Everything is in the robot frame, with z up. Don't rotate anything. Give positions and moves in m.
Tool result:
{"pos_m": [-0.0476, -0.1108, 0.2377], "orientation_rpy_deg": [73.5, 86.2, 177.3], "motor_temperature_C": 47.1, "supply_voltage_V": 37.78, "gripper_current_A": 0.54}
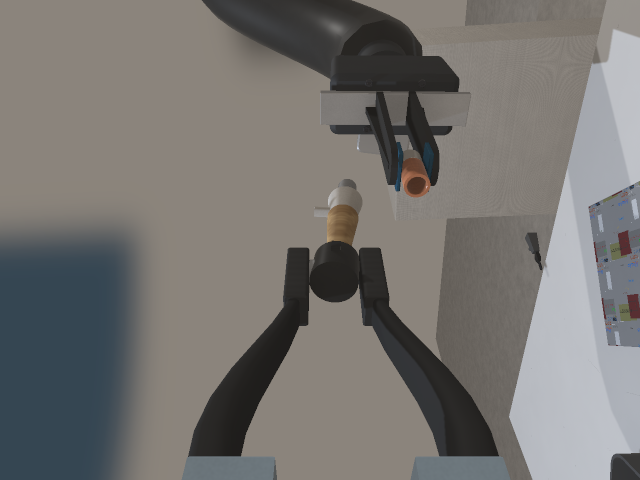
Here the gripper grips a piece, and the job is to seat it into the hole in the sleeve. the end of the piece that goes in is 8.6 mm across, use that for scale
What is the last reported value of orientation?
[73.5, 86.2, 177.3]
